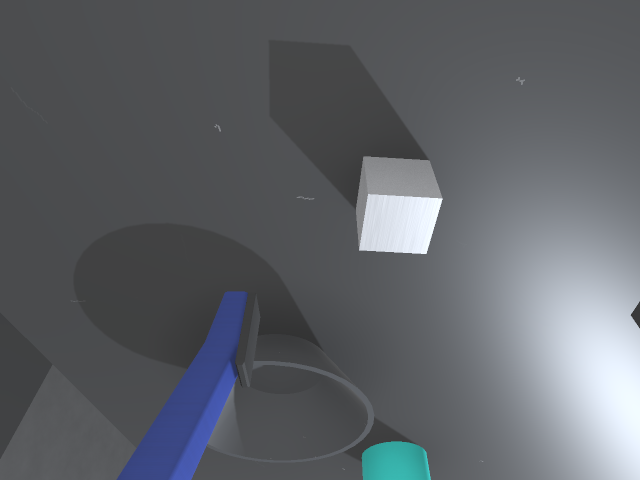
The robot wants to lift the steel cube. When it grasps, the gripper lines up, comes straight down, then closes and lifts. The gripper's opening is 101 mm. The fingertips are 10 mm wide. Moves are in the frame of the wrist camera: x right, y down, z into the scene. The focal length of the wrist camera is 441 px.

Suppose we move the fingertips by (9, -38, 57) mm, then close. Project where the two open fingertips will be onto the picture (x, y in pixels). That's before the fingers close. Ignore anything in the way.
(300, 187) and (555, 184)

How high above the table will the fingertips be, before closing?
16 mm

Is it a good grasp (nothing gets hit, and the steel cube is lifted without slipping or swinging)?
Yes

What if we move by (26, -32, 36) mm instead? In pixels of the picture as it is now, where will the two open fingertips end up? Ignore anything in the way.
(345, 200) and (636, 196)
